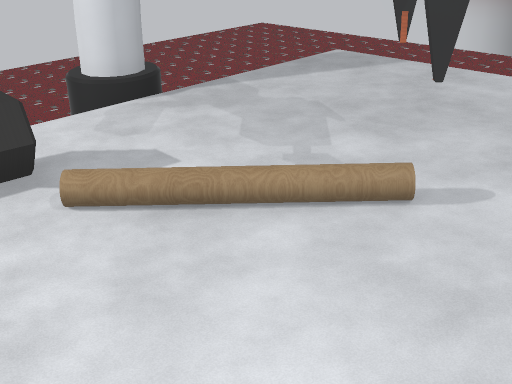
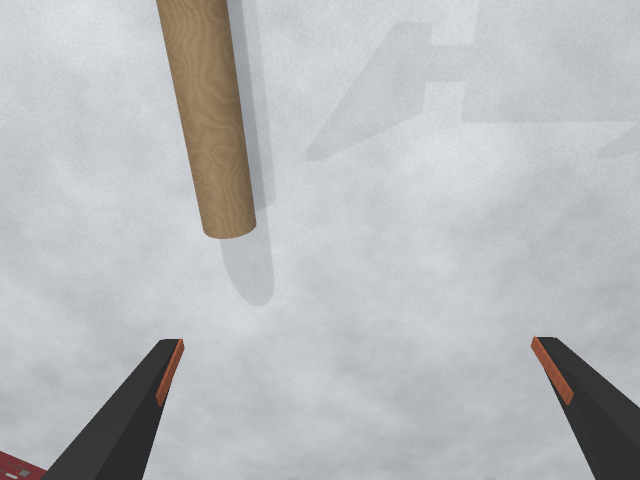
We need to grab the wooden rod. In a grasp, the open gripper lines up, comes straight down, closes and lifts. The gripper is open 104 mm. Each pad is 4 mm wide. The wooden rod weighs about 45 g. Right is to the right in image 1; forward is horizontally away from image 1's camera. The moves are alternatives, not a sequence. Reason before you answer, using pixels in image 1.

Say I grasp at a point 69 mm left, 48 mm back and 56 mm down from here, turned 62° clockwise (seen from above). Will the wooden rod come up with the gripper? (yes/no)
Open fingertips: [226, 195] and [383, 161]
Their height above the table: 15 mm
Way in: clear.
The fingers overlap it by 7 mm from their tips.
They meet a corner or a slope.
That's too steep for friction to hold.
Answer: no

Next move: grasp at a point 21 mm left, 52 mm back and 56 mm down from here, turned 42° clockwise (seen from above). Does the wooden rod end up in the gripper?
Open fingertips: [336, 206] and [440, 153]
Their height above the table: 15 mm
Way in: clear.
The fingers overlap it by 7 mm from their tips.
They meet a corner or a slope.
That's too steep for friction to hold.
Answer: No.

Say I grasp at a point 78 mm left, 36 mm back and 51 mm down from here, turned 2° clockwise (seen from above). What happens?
Open fingertips: [291, 198] and [294, 133]
Their height above the table: 20 mm
Way in: clear.
The fingers overlap it by 2 mm from their tips.
They meet a corner or a slope.
That's too steep for friction to hold.
Answer: It slips out as the fingers close.

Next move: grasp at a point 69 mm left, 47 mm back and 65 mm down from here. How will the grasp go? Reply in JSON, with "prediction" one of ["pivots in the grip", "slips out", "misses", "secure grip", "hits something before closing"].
Open fingertips: [312, 232] and [306, 159]
Their height above the table: 5 mm
Way in: clear.
The fingers overlap it by 16 mm from their tips.
Width at the pads: 21 mm
Once gripped, the pads press on it head-on.
Weight: about 45 g
Center of mass: [237, 184], 41 mm horizontally from the middle of where it's gripped
The pads can hold that.
Answer: {"prediction": "secure grip"}
